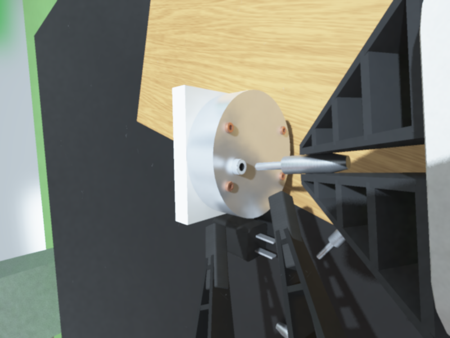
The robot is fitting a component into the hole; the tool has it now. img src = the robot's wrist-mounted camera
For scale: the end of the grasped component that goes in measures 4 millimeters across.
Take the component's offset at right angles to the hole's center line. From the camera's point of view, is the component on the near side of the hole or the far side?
The far side.
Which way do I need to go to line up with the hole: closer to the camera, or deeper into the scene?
Closer to the camera.
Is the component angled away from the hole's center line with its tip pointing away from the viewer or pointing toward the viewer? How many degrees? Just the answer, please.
1 degree away
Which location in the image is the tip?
(256, 166)
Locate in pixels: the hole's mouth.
(241, 167)
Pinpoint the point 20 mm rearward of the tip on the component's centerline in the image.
(289, 165)
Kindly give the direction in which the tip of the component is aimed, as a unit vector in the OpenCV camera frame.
[-0.72, 0.03, 0.70]
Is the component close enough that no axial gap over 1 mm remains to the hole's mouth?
No
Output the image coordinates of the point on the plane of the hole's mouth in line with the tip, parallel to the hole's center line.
(245, 165)
